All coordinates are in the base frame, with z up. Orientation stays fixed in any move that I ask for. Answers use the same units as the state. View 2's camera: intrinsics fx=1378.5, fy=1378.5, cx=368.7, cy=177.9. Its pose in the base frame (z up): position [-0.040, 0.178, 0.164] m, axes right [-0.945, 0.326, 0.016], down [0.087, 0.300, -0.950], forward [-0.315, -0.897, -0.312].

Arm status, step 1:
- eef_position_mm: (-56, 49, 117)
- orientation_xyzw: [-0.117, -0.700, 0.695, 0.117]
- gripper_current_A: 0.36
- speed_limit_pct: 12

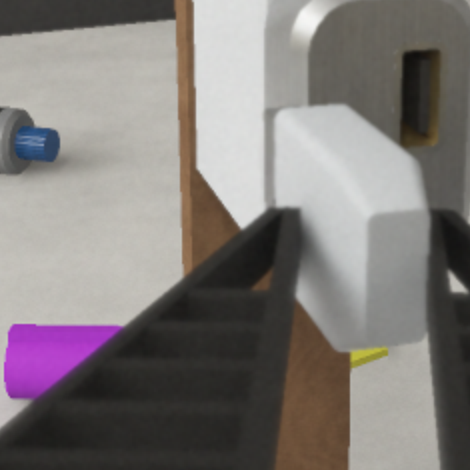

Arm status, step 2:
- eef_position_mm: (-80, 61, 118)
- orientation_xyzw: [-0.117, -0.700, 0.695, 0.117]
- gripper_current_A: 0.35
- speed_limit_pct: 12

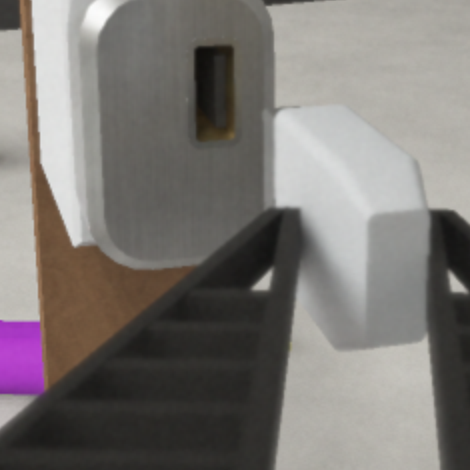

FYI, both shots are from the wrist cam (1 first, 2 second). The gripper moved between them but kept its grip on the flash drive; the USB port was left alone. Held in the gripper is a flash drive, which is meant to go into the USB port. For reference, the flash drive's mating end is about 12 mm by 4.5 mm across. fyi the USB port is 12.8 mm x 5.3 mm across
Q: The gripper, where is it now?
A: (-80, 61, 118)
